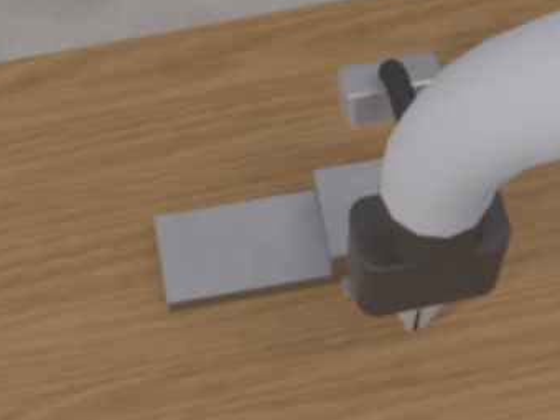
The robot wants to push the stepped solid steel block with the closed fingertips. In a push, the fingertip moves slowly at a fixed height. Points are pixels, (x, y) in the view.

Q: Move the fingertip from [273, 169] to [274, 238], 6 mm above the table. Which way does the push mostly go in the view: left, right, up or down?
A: down

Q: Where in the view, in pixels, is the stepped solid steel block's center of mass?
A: [307, 234]

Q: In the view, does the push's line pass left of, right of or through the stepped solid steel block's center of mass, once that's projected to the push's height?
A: Left of it

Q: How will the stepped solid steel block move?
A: It slides, and turns counterclockwise by about 20° (seen from above).
